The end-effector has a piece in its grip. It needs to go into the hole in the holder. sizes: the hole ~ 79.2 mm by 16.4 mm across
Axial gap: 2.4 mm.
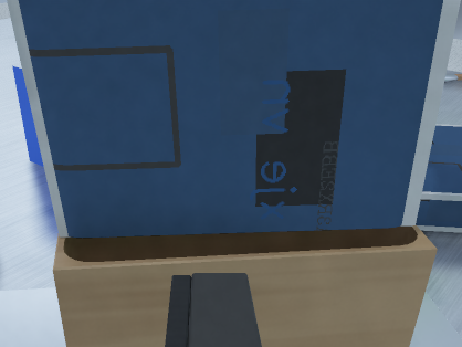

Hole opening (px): (245, 235)
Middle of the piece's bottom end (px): (233, 217)
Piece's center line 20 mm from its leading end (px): (232, 128)
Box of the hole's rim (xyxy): [65, 212, 415, 261]
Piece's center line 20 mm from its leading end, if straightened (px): (237, 128)
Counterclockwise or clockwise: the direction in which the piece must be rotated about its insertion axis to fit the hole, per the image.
counterclockwise
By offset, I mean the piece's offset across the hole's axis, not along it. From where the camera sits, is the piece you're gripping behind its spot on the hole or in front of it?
Behind
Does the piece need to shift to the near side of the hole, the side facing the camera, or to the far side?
near
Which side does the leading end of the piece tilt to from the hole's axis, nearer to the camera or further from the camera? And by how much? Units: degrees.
1° further
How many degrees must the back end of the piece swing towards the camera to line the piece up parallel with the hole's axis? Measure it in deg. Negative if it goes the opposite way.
-1
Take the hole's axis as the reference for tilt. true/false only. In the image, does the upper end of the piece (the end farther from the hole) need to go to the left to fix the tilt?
false
